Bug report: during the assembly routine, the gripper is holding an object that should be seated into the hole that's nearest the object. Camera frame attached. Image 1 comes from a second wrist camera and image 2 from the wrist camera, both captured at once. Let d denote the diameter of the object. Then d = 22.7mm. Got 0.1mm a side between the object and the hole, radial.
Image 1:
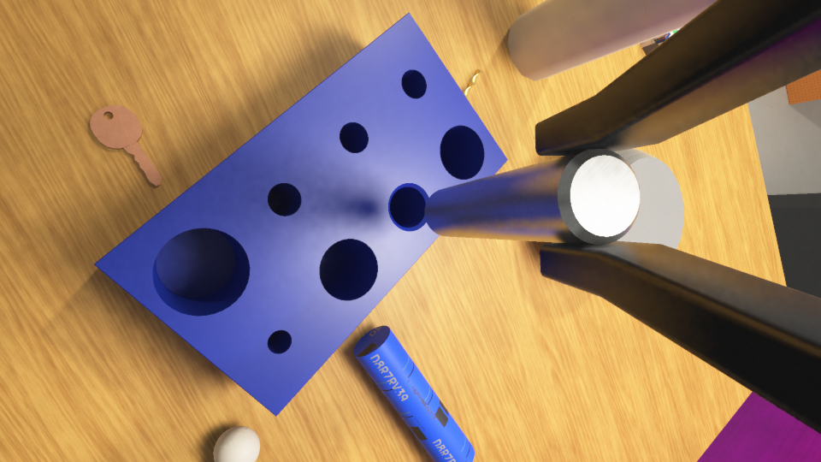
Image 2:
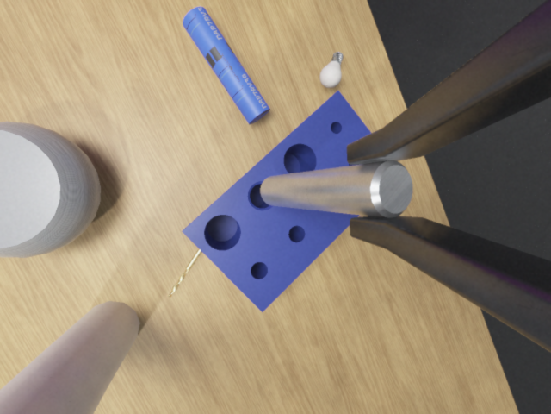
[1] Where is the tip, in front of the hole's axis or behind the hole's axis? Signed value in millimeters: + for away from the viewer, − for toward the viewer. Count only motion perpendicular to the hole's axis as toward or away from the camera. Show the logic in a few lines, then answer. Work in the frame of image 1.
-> Tip at [446, 212], hole at [410, 207]
Gap along the axis ≈ 39.8 mm
Pushed straight in, it lands at [406, 213]
Its miss has a component of 3.3 px toward the viewer
Scale that way ≈ 1.6 px/mm
Offset = 3.3 / 1.6 = 2.1 mm
Answer: -2.1
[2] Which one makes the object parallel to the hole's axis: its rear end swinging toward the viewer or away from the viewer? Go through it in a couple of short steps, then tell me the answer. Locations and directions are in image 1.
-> Tip at [446, 212]
50 mm back along its center line: [491, 207]
If it were straight, that would be at [518, 210]
The difference has a component of 25.1 px toward the viewer
At about 2.1 px/mm, that's 25.1 / 2.1 = 12.0 mm
Its rear end leans asin(12.0 / 50) = 14° that way, so its tip points away from the viewer
Answer: Away
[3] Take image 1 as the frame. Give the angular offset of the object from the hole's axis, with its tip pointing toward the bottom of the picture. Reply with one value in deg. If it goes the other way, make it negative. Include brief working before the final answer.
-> Tip at [446, 212]
50 mm back along its center line: [491, 207]
If it were straight, that would be at [518, 210]
The difference has a component of 3.9 px toward the top of the picture
At about 2.7 px/mm, that's 3.9 / 2.7 = 1.4 mm
Its rear end leans asin(1.4 / 50) = 2° that way, so its tip points toward the bottom of the picture
Answer: 2
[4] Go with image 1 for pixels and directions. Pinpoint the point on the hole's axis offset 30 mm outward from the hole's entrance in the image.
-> [438, 205]
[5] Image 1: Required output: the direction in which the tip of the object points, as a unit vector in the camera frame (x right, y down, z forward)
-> [-0.26, 0.00, 0.97]
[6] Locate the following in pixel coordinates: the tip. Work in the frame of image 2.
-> [273, 190]
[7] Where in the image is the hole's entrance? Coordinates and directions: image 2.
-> [262, 195]
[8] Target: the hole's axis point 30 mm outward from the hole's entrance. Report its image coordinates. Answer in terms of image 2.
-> [268, 195]
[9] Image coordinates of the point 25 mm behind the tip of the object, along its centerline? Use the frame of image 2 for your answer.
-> [288, 190]
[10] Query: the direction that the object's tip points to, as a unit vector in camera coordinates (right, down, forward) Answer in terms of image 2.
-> [-0.43, -0.05, 0.90]
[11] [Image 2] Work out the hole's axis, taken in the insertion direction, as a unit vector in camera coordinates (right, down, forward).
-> [-0.20, -0.03, 0.98]
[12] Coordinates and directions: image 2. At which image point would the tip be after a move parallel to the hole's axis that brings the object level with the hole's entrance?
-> [264, 192]
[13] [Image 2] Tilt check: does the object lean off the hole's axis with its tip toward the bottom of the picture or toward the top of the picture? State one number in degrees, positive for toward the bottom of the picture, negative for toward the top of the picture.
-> -1
